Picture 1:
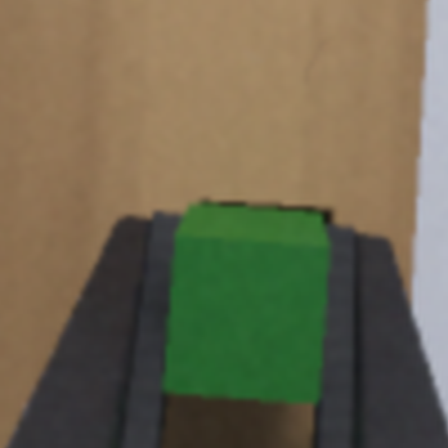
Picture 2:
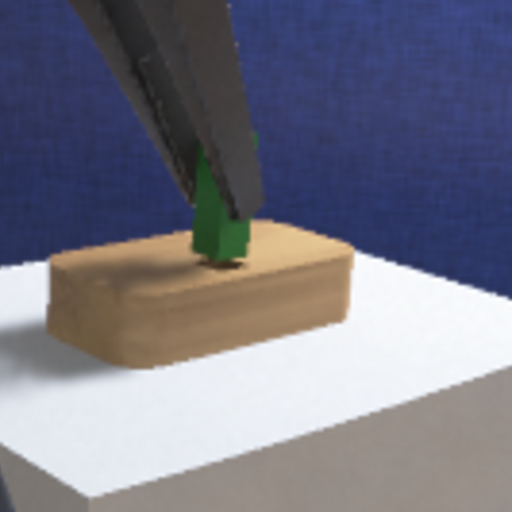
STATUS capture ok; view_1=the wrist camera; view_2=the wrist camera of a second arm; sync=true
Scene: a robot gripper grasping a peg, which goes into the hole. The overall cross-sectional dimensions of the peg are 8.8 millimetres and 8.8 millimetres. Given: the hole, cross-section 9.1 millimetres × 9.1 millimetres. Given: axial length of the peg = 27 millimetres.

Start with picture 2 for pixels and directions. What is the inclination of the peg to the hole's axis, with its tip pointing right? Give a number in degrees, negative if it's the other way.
-1
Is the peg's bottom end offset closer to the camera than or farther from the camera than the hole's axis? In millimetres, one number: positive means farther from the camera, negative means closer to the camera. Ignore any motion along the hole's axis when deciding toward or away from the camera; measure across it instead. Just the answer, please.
1
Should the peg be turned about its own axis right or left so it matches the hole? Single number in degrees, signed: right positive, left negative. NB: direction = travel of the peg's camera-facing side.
1
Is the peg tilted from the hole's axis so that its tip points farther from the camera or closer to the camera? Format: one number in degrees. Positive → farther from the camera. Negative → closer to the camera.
-2
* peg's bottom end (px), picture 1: (250, 274)
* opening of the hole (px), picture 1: (262, 272)
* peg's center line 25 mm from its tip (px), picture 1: (247, 316)
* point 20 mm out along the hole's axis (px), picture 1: (265, 317)
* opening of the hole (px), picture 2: (221, 263)
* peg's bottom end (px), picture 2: (219, 254)
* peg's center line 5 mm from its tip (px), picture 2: (221, 231)
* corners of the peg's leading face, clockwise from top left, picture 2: (190, 251), (221, 247), (248, 256), (217, 260)
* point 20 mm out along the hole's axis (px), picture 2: (226, 172)
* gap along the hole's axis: 2 mm
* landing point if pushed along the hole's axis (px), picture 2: (218, 262)
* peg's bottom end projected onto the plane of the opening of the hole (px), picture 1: (250, 270)
